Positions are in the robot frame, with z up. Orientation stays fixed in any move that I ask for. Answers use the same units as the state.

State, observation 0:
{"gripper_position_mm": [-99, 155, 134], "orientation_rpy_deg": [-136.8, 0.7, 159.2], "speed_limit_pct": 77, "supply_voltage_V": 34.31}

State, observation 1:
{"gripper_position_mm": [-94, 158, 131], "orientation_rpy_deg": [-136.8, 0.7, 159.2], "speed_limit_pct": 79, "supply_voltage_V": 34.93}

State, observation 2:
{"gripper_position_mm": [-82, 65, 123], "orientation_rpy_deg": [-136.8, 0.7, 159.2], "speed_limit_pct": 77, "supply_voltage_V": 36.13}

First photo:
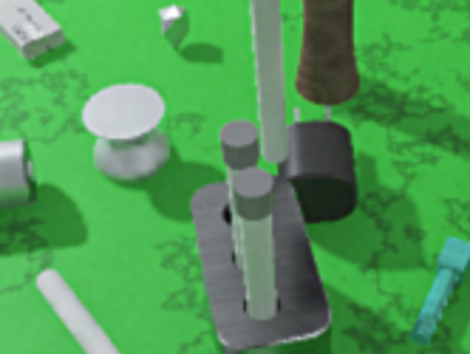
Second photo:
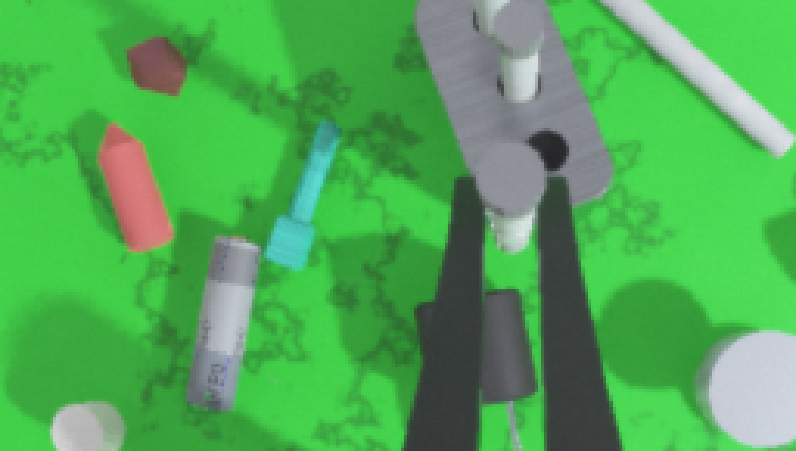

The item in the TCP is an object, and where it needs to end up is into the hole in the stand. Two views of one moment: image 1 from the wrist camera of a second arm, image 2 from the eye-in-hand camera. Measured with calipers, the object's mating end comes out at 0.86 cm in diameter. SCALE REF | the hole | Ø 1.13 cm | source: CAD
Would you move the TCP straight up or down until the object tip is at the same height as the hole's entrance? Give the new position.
[-82, 65, 117]
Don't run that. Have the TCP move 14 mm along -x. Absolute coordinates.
[-96, 65, 123]
